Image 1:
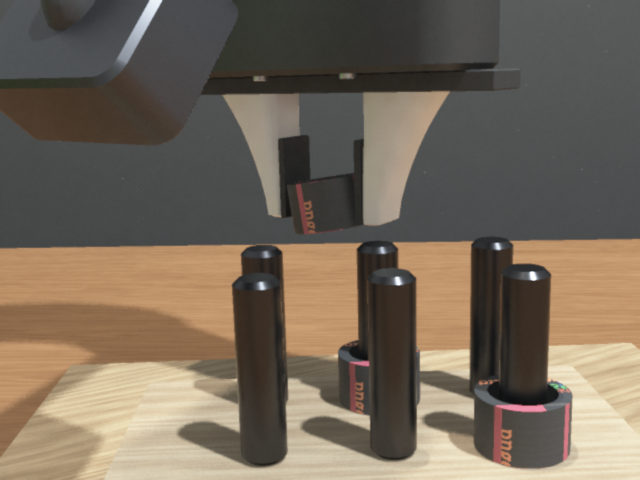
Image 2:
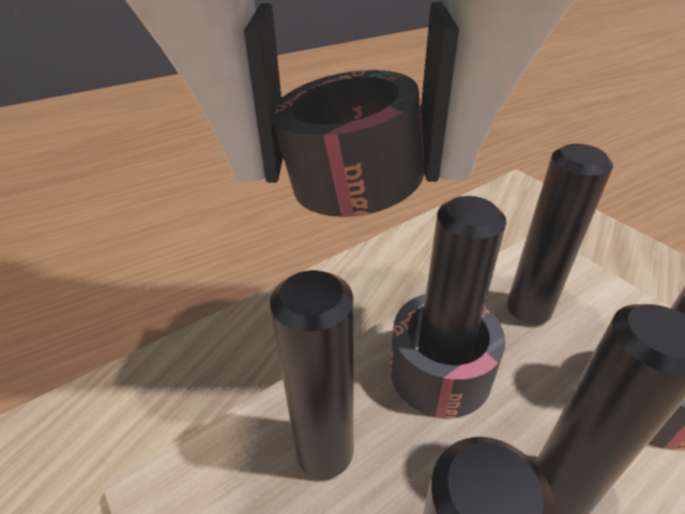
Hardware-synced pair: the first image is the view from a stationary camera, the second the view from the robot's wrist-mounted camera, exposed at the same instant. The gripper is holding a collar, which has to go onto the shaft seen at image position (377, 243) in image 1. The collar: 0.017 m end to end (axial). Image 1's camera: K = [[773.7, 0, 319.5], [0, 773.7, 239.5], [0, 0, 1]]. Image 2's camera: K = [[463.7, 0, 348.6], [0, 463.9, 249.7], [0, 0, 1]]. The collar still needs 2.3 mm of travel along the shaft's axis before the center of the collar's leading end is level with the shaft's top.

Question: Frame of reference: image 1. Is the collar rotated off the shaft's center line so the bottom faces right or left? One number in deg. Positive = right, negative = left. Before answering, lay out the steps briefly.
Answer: Bottom at [333, 226]
10 mm back along its center line: [329, 198]
If it were straight, that would be at [332, 198]
The difference has a component of 4.0 px left
At about 2.9 px/mm, that's 4.0 / 2.9 = 1.4 mm
Its upper end leans asin(1.4 / 10) = 8° that way, so its bottom points right
=> 8
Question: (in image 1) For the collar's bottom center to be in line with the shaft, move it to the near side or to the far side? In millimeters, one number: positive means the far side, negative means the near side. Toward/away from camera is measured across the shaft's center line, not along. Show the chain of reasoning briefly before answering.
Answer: Image 1: bottom at [333, 226], shaft at [377, 243]
Image 2: bottom at [358, 177], shaft at [472, 209]
Let g be the gap along the axis, d the offset away from image 1's camera, and s the offset to the right in image 1
s ≈ -14.4 mm
In image 1 it looks 6.2 mm out along the axis: 0.98 g + 0.21 d + 0.01 s = 6.2
In image 2 it looks -23.8 mm across the axis (right is positive): -0.76 d + 0.65 s = -23.8
Solving: g = 2.4 mm, d = 19.0 mm
=> -19.0
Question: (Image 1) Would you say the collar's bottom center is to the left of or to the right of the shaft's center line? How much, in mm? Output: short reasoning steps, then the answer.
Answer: Bottom at [333, 226], shaft at [377, 243]
Gap along the axis ≈ 2.3 mm
Pushed straight on, it lands at [333, 233]
Its miss has a component of 43.1 px left
Scale that way ≈ 2.99 px/mm
Offset = 43.1 / 2.99 = 14.4 mm
=> 14.4 mm left
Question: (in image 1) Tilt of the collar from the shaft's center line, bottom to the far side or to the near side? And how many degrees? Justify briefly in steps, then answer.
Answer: Bottom at [333, 226]
10 mm back along its center line: [329, 198]
If it were straight, that would be at [332, 198]
The difference has a component of 0.4 px to the far side
At about 0.46 px/mm, that's 0.4 / 0.46 = 0.9 mm
Its upper end leans asin(0.9 / 10) = 5° that way, so its bottom points to the near side
=> 5 deg to the near side
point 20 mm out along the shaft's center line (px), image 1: [376, 182]
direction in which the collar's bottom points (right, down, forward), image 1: [0.16, 0.98, 0.12]
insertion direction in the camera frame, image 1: [0.03, 0.98, 0.21]
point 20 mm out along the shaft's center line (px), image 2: [492, 111]
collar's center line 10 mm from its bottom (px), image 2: [350, 133]
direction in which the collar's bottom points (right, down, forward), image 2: [0.17, 0.75, 0.64]
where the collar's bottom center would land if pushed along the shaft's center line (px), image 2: [358, 187]
